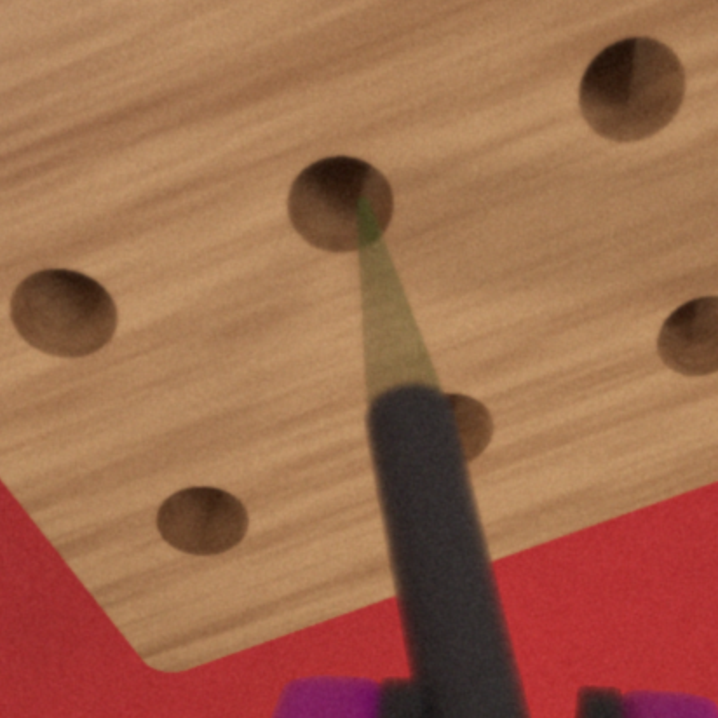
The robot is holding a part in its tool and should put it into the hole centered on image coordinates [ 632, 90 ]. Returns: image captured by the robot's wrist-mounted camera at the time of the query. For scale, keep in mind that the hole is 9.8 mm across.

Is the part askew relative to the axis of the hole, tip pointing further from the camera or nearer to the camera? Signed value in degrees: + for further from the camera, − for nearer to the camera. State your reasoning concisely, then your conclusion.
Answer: If it were straight, the part would be seen about 26° from end-on
It's seen about 34° from end-on
Its back end leans 34 - 26 = 8° further from the camera, so its tip points nearer to the camera
So: -8
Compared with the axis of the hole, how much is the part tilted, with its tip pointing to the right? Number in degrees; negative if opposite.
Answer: -1
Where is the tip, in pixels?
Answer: (362, 202)
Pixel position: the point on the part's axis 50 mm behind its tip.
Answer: (464, 673)
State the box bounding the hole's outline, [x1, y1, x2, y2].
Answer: [578, 36, 685, 142]
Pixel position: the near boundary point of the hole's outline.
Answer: (618, 40)
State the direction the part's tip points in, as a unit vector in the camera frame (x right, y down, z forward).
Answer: [-0.18, -0.70, 0.69]
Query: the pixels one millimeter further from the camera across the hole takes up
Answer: 10.4
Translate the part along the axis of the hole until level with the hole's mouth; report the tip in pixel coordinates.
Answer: (358, 170)
